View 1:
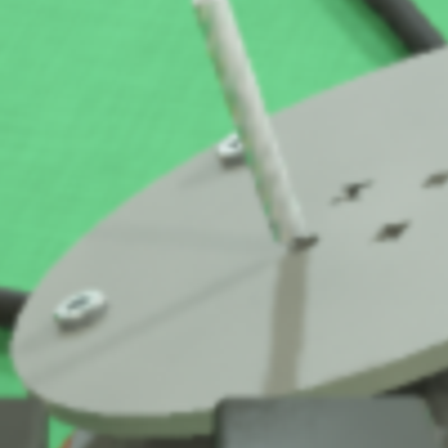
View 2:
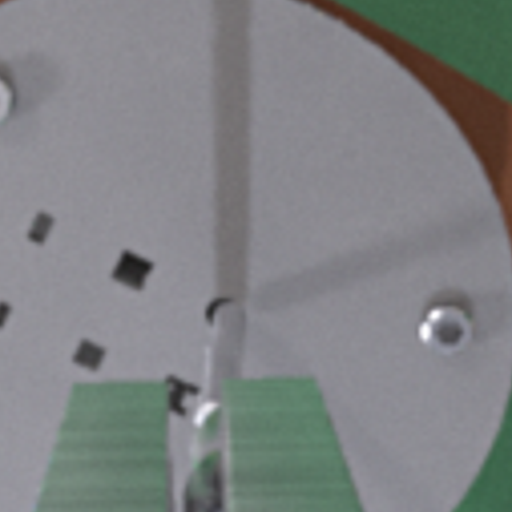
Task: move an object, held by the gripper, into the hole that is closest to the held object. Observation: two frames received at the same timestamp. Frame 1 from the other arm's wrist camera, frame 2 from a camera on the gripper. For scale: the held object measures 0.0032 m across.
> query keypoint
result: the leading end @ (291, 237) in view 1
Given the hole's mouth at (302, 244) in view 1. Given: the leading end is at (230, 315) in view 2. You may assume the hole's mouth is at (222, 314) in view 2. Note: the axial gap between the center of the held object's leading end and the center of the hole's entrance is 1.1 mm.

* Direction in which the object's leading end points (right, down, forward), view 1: [0.32, 0.82, 0.47]
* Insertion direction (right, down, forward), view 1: [0.37, 0.81, 0.46]
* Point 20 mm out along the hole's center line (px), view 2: (223, 396)
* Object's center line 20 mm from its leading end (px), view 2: (219, 398)
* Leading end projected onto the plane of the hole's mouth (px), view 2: (230, 312)
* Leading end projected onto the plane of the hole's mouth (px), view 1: (295, 248)

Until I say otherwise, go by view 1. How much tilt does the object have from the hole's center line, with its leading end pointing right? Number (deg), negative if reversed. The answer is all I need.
-3

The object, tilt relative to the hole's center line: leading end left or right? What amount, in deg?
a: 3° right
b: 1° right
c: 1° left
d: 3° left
d

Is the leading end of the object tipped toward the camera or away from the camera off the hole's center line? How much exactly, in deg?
1° away

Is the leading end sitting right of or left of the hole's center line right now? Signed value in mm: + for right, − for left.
-1
